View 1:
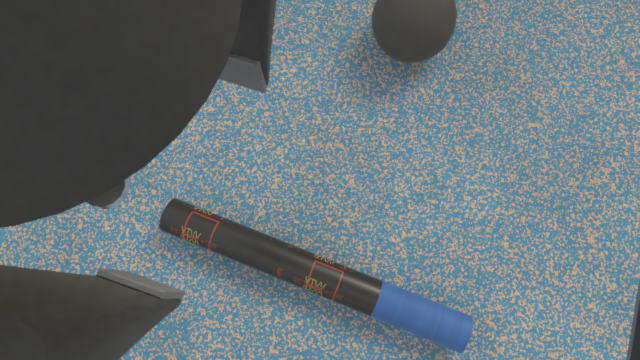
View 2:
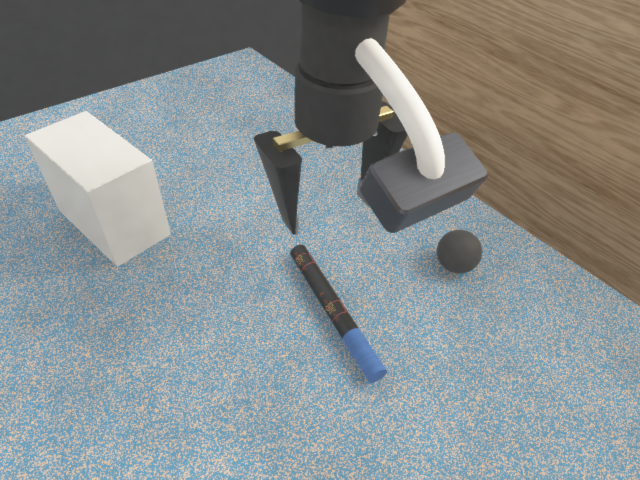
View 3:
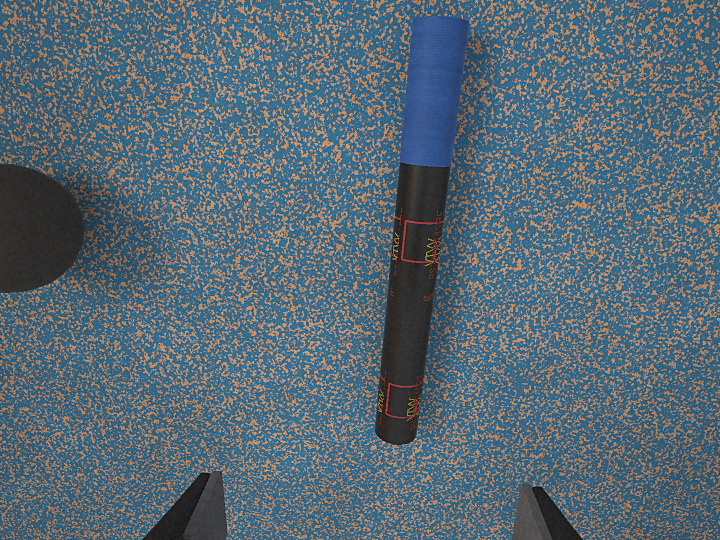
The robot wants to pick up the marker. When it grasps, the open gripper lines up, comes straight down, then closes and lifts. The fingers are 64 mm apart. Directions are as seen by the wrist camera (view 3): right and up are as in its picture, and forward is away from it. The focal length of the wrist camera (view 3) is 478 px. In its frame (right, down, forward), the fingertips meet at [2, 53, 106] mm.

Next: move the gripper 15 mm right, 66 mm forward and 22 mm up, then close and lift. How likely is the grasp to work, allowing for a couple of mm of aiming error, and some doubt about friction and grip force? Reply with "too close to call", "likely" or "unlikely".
likely

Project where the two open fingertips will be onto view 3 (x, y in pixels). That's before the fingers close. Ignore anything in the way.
[317, 351] and [495, 357]

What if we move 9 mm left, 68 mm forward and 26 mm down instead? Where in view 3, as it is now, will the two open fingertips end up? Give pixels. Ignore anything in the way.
[253, 482] and [429, 490]

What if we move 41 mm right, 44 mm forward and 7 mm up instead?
[395, 410] and [601, 418]

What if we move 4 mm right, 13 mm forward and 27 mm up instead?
[258, 369] and [515, 378]

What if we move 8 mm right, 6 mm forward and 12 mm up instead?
[267, 438] and [541, 449]

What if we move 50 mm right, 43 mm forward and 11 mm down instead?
[425, 471] and [633, 480]

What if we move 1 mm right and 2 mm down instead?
[229, 510] and [518, 523]
